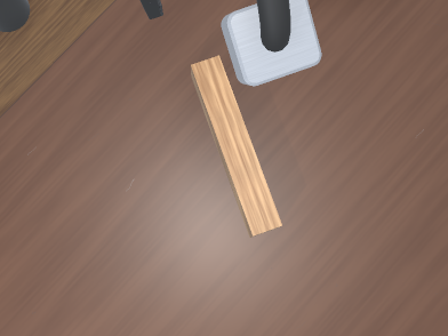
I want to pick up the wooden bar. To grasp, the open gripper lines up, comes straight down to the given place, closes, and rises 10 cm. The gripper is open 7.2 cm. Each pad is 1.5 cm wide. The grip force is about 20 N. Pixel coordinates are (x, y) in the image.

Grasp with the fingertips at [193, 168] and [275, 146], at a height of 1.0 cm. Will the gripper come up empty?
No.
